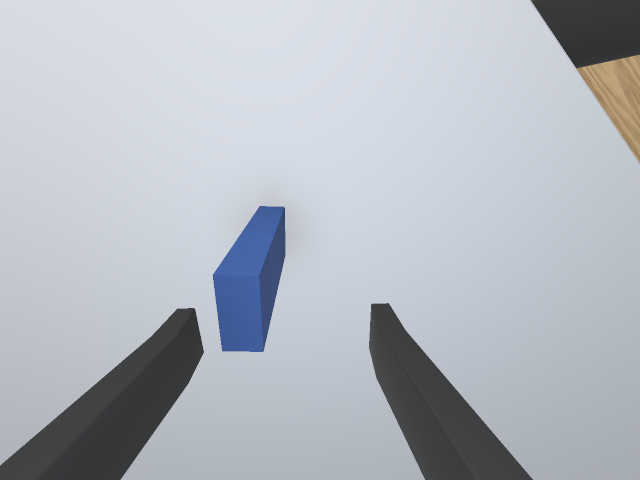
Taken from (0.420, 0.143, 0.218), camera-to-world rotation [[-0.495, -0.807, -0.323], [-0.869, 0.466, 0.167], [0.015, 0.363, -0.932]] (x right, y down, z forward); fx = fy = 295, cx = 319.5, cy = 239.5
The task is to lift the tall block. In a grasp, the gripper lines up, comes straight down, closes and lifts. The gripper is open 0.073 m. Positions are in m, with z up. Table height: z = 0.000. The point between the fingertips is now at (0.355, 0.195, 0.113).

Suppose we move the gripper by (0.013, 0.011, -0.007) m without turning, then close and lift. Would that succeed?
Yes

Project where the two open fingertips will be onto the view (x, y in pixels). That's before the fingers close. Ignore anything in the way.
(166, 310) and (331, 306)

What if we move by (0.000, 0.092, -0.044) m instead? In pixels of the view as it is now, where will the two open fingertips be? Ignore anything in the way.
(107, 346) and (224, 343)

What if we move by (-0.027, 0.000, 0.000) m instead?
(236, 372) and (395, 368)
